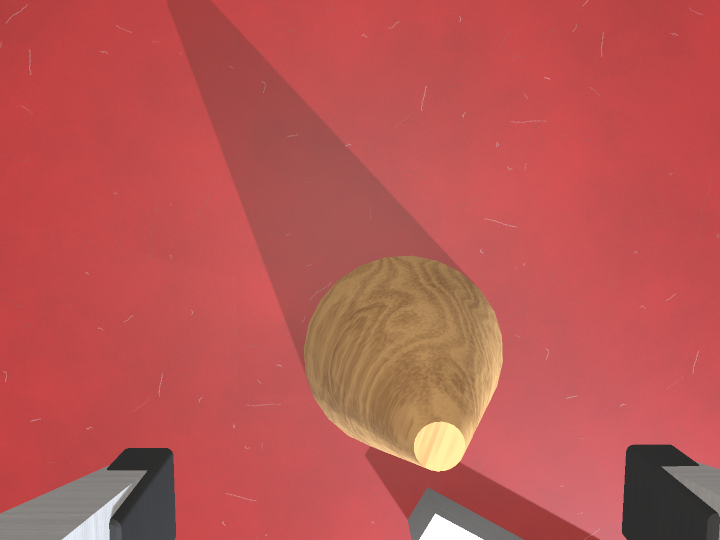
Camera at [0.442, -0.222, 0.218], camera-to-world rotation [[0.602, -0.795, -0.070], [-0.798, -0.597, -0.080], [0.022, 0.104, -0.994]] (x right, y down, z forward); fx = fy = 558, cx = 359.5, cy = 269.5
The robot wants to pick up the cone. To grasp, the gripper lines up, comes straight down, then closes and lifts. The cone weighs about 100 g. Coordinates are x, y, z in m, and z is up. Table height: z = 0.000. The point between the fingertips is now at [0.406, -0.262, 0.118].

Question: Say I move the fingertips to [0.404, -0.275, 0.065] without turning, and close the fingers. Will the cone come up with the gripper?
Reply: Yes

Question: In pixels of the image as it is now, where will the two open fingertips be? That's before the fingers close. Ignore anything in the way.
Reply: [268, 433] and [563, 431]

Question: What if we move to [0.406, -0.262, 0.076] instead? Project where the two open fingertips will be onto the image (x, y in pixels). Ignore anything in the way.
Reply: [225, 412] and [544, 410]

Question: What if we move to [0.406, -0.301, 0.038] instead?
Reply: [345, 439] and [594, 438]

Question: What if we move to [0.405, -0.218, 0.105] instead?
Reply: [14, 342] and [426, 341]

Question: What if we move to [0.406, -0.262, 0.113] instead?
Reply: [184, 479] and [608, 476]

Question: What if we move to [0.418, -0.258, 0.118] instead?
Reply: [197, 433] and [648, 430]
